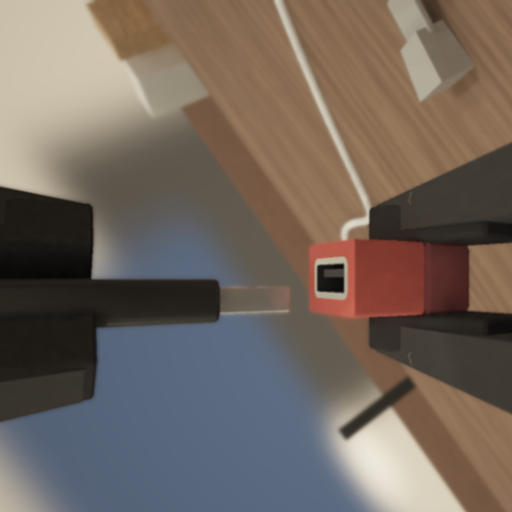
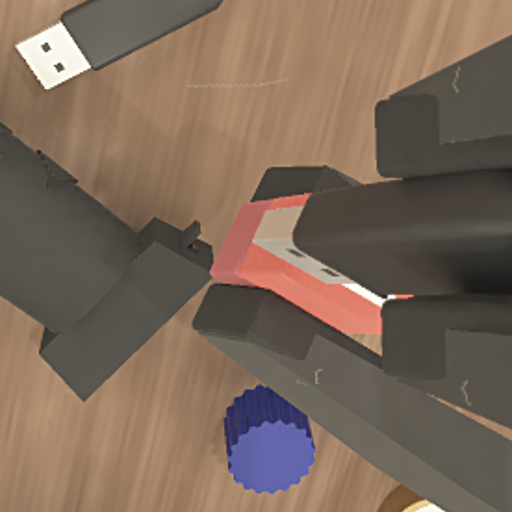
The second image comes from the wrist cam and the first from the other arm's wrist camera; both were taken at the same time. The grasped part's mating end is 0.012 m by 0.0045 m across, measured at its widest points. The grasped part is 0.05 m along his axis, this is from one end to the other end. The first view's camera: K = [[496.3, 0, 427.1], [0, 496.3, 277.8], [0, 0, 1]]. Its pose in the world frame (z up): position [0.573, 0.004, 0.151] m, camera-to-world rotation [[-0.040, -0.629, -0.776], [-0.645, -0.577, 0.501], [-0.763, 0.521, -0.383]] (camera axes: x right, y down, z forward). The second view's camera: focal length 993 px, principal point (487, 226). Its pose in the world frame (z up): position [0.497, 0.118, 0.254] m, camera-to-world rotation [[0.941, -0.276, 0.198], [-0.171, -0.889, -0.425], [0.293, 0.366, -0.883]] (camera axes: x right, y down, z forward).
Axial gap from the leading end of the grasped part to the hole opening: 5.1 mm
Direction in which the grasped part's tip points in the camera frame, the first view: [0.83, 0.00, 0.55]
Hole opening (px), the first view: (330, 278)
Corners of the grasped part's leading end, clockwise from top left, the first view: (270, 286), (290, 286), (290, 311), (270, 309)
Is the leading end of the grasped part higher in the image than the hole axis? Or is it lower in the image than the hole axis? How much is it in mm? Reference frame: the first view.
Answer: 3.6 mm lower
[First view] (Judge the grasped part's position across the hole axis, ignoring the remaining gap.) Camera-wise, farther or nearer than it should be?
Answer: Farther
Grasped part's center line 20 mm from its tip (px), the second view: (386, 241)
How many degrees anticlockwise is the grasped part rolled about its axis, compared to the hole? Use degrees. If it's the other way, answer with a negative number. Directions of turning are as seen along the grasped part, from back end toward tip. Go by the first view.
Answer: 1
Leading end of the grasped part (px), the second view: (297, 247)
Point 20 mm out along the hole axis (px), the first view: (206, 278)
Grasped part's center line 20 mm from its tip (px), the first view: (160, 301)
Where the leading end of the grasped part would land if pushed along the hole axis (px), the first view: (306, 297)
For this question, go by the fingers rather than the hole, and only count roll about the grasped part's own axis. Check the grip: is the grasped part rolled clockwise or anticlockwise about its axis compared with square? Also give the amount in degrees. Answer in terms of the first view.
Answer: 29° clockwise
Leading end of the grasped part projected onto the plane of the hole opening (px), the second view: (277, 249)
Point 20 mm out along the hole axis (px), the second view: (447, 261)
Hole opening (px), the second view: (358, 265)
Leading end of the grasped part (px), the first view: (280, 298)
